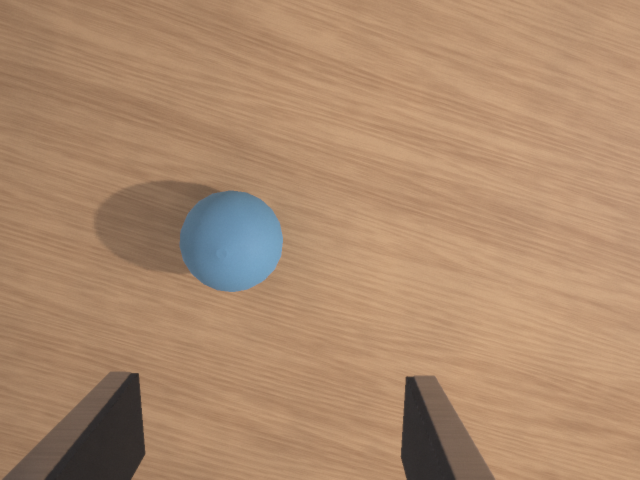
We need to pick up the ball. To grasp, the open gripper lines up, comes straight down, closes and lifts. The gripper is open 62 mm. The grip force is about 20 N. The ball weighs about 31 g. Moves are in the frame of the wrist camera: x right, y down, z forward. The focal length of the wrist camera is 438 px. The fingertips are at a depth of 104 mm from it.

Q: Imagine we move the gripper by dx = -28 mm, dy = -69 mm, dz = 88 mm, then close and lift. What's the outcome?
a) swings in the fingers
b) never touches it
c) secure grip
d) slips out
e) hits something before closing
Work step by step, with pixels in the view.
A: Open fingertips: [160, 177] and [301, 179]
Their height above the table: 25 mm
Way in: clear.
The fingers overlap it by 11 mm from their tips.
They meet a corner or a slope.
That's too steep for friction to hold.
Answer: d

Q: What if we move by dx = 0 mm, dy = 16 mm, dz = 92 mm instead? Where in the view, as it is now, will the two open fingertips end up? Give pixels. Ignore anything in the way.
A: [225, 368] and [364, 370]

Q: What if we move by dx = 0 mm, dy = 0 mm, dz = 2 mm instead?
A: [145, 410] and [401, 413]

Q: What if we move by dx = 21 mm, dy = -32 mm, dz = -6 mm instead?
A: [224, 282] and [499, 285]

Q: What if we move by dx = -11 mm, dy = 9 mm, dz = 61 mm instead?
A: [179, 374] and [343, 376]

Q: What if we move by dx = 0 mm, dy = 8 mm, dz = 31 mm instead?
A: [183, 401] and [383, 403]
